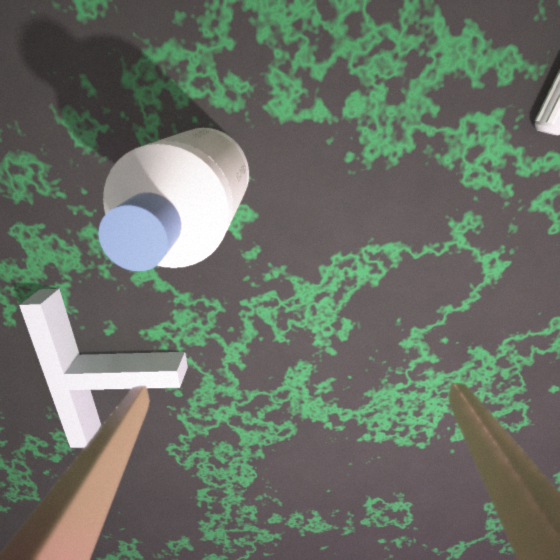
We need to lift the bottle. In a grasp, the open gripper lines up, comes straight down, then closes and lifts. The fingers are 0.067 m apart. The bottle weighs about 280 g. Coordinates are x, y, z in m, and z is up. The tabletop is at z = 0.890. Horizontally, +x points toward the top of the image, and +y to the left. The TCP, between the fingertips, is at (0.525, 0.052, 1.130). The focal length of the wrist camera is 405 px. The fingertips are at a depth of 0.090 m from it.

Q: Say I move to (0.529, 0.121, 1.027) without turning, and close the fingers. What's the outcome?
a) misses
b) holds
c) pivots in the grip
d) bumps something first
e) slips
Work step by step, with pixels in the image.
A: Open fingertips: (70, 232) and (216, 229)
Their height above the table: 0.137 m
Way in: clear.
The fingers overlap it by 0.020 m from their tips.
Width at the pads: 0.027 m
Once gripped, the pads press on it head-on.
Weight: about 280 g
Center of mass: (187, 190), 0.003 m horizontally from the middle of where it's gripped
The pads can hold that.
Answer: b
